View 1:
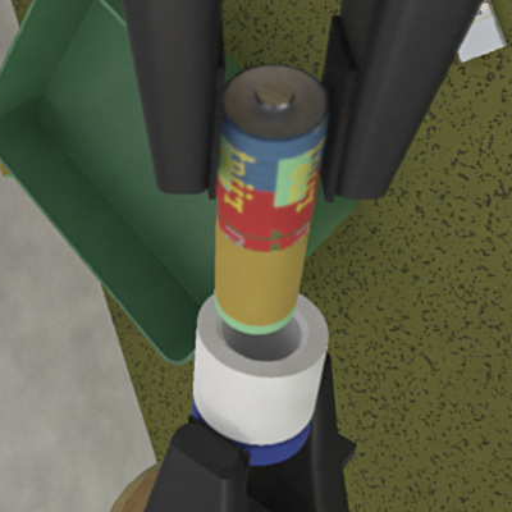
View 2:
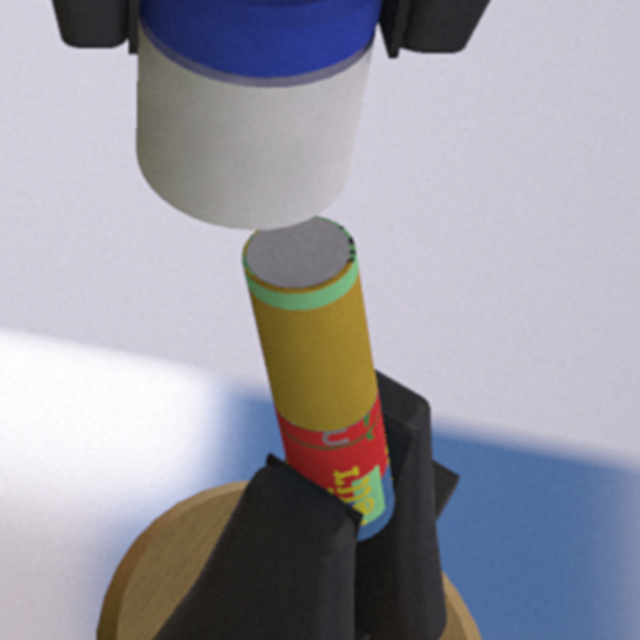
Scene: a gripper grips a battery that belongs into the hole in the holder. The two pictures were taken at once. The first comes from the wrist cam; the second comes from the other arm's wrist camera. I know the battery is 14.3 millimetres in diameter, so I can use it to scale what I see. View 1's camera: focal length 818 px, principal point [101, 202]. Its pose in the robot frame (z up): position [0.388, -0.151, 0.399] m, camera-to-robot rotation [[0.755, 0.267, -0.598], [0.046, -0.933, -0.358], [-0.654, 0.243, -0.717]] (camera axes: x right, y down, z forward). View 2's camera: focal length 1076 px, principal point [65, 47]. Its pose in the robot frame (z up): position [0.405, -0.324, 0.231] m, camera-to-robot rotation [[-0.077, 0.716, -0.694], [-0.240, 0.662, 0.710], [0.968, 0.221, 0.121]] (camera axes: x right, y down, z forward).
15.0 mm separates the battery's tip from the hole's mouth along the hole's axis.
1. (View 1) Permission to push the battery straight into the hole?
No. Tilt the battery's tail end 15° away from the camera, pivoting on its tip. Shift the battery 1.9 mm right and 7.9 mm away from the camera. Then push it straight in.
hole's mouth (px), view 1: [262, 326]
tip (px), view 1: [255, 299]
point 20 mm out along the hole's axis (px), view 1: [272, 250]
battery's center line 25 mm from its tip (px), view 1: [263, 215]
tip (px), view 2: [297, 250]
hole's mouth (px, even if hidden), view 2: [241, 151]
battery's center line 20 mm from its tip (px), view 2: [318, 360]
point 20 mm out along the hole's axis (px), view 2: [230, 263]
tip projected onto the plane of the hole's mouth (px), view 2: [310, 164]
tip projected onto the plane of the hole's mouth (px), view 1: [248, 355]
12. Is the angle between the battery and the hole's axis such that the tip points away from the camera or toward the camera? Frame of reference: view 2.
away
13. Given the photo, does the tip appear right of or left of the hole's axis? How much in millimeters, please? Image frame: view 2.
8.1 mm right
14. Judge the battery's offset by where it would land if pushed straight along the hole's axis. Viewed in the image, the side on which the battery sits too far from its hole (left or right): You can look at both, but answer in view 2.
Right
